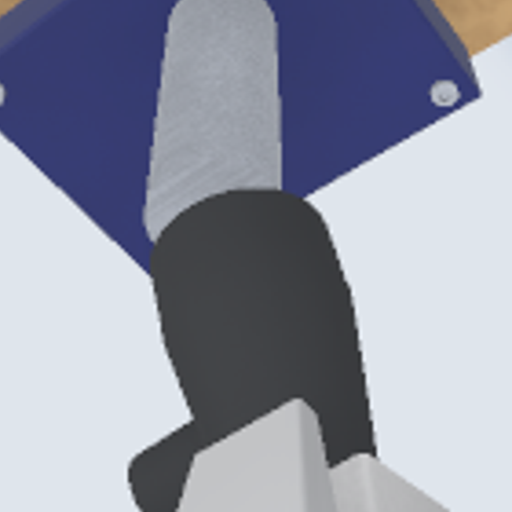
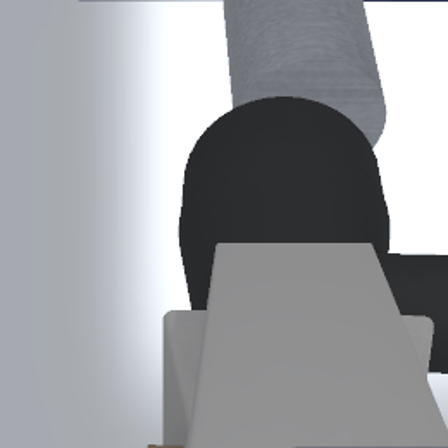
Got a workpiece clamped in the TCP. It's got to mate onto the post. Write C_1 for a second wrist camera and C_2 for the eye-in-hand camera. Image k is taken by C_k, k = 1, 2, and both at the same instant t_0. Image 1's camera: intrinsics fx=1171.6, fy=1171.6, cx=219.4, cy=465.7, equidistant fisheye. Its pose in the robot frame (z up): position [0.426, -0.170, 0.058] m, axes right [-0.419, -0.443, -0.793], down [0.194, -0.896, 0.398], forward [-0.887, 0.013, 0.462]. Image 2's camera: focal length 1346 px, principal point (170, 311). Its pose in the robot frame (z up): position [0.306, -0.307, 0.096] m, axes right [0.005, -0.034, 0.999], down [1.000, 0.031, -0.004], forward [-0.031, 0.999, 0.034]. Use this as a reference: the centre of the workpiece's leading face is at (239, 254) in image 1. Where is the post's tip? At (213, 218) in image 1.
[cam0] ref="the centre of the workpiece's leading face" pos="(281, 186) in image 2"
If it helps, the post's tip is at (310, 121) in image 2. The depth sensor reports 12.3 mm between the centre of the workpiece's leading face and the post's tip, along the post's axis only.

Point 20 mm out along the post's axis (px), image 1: (210, 309)
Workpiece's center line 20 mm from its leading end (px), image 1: (272, 371)
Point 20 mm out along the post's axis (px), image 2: (326, 228)
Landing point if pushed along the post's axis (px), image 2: (273, 122)
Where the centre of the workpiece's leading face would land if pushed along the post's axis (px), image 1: (240, 201)
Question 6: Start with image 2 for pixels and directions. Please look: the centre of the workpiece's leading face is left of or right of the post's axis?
Left
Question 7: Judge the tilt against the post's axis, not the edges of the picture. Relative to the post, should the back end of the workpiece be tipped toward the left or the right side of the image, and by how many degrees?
Toward the right side, 2 degrees
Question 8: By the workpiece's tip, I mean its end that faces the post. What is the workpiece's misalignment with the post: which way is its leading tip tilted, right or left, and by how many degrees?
Right, 2 degrees
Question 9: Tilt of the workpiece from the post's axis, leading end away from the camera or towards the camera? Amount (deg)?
Away, 14°
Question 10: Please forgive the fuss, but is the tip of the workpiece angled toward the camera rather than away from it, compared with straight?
No
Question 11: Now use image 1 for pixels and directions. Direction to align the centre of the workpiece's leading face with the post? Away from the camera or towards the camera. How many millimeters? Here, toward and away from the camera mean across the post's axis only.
Away, 3.1 mm
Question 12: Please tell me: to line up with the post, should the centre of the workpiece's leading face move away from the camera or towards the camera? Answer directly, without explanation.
Away
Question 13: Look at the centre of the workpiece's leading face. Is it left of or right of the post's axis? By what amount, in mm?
Right, 3.6 mm
